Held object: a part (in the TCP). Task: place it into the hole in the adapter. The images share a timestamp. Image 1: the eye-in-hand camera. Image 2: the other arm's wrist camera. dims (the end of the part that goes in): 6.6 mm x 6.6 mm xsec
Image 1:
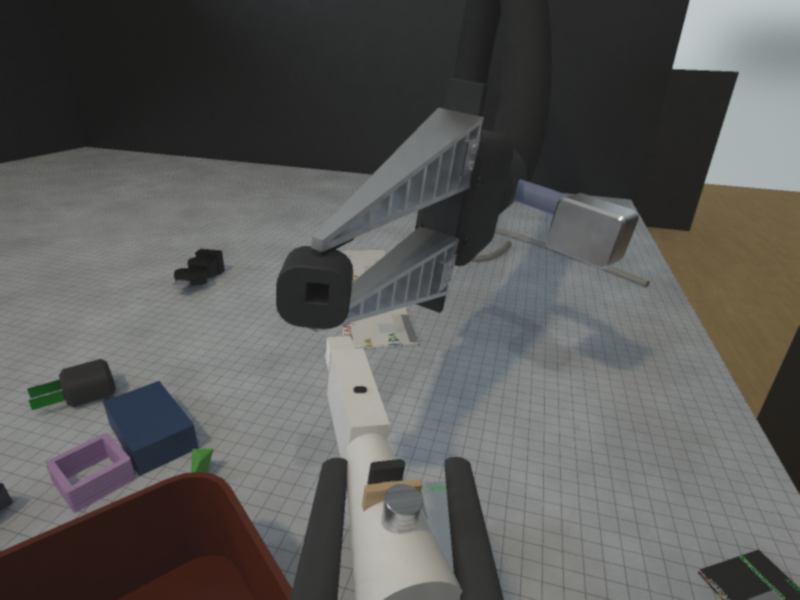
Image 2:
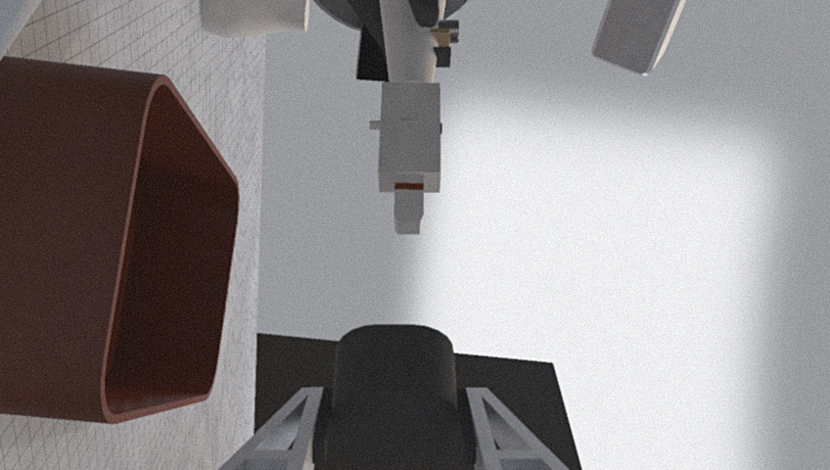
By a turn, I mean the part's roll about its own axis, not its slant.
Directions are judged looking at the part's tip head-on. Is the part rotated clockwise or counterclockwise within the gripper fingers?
Counterclockwise

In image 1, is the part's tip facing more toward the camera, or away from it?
Away
